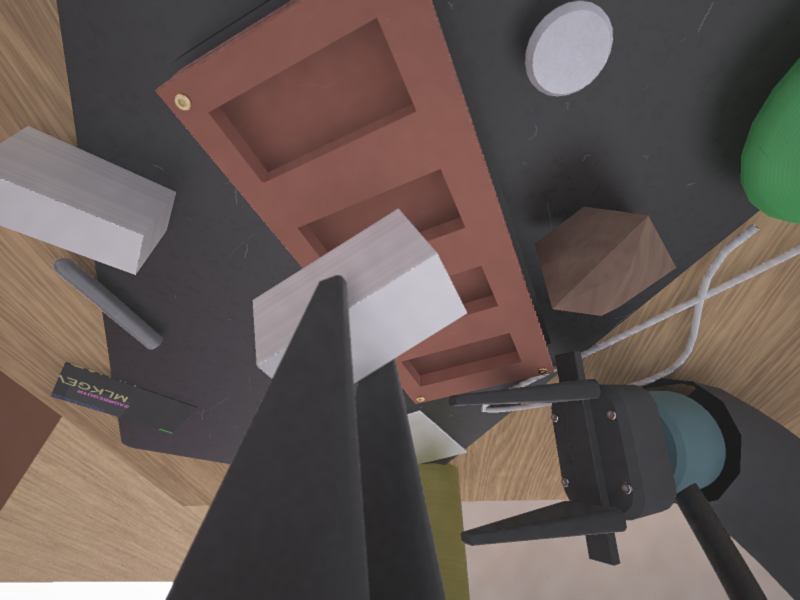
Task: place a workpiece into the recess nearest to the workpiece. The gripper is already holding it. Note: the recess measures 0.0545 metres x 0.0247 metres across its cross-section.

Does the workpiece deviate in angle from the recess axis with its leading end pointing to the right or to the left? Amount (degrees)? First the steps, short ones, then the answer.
Leading end at [344, 280]
30 mm back along its center line: [367, 335]
If it were straight, that would be at [332, 354]
The difference has a component of 32.8 px to the right
At about 3.69 px/mm, that's 32.8 / 3.69 = 8.9 mm
Its rear end leans asin(8.9 / 30) = 17° that way, so its leading end points to the left
Final answer: Left, 17°
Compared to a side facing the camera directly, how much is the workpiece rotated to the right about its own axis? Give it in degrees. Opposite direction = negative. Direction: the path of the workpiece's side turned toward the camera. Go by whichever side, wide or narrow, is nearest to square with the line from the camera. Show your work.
Across its leading end, its midline runs from [275, 323] to [413, 237]
Square to the camera, that would run from [267, 312] to [418, 250]
So it's rolled about 12° to the left
Final answer: -12
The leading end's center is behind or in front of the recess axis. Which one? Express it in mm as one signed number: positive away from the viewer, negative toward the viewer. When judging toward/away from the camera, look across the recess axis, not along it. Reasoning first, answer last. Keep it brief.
Leading end at [344, 280], recess at [381, 227]
Gap along the axis ≈ 22.1 mm
Pushed straight in, it lands at [350, 239]
Its miss has a component of 15.5 px away from the viewer
Scale that way ≈ 2.26 px/mm
Offset = 15.5 / 2.26 = 6.9 mm
Final answer: +6.9
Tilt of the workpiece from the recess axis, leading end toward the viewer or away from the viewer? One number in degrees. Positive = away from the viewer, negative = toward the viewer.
+14
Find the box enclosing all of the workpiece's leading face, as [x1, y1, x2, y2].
[252, 208, 427, 344]
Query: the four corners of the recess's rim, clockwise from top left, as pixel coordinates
[297, 227], [440, 168], [465, 227], [333, 274]
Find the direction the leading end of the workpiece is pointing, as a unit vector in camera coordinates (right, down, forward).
[-0.32, -0.54, 0.78]
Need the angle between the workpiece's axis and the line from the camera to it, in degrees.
33°
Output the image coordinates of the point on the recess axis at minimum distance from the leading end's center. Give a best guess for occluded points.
[378, 268]
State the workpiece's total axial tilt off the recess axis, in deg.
22°
